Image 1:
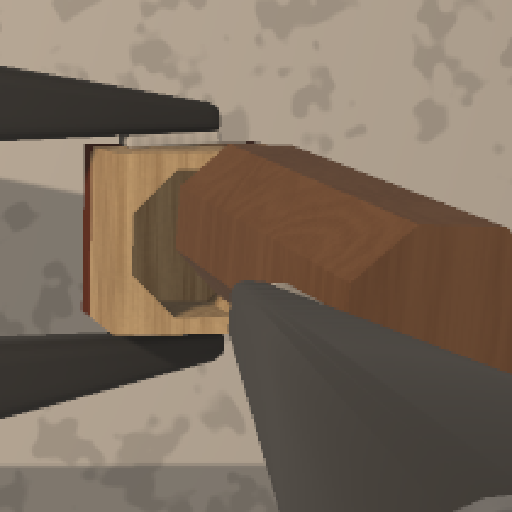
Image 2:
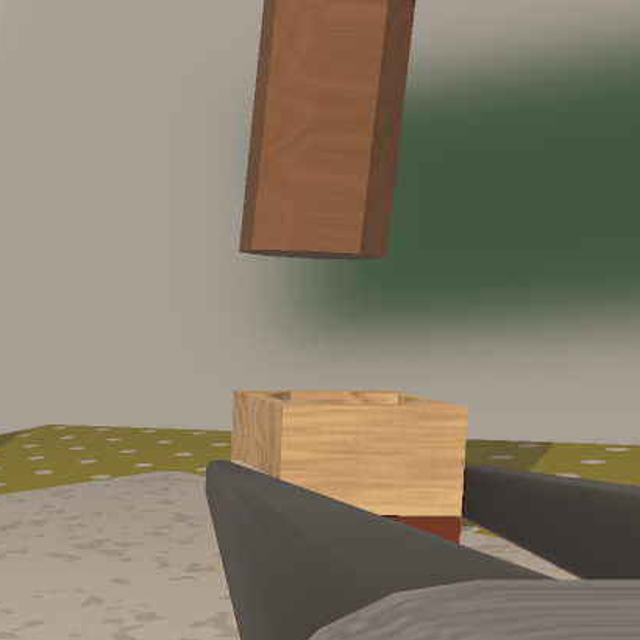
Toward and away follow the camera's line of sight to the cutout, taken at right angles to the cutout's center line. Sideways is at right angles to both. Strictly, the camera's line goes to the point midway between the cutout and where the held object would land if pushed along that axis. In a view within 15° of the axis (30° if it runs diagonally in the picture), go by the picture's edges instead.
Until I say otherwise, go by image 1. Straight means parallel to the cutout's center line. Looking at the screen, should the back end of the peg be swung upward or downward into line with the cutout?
upward
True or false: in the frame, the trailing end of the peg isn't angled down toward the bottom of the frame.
False
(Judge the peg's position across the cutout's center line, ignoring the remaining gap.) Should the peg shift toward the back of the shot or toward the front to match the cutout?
Toward the back
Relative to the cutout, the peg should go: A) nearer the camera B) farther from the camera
B
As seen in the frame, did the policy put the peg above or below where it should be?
Above
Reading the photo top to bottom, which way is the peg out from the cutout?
Toward the top
